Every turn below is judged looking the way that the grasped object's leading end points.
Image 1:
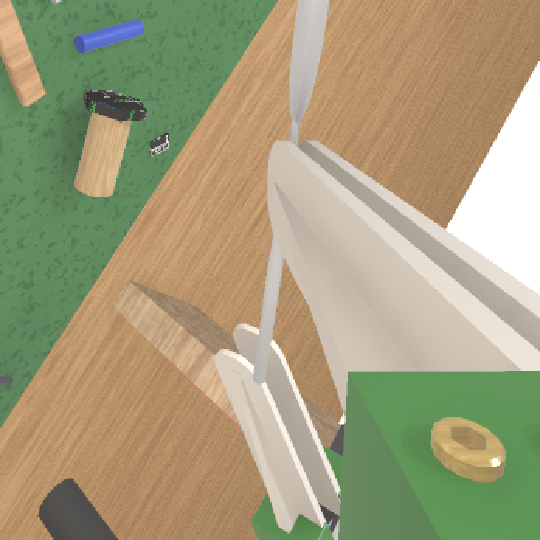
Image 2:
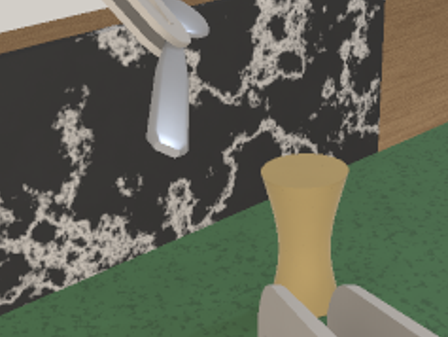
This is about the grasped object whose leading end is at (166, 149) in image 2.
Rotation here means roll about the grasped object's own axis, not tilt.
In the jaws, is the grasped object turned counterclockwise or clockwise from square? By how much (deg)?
Clockwise, 18°
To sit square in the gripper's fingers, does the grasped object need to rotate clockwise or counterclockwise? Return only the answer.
Counterclockwise
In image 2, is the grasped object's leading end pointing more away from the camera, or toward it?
Toward
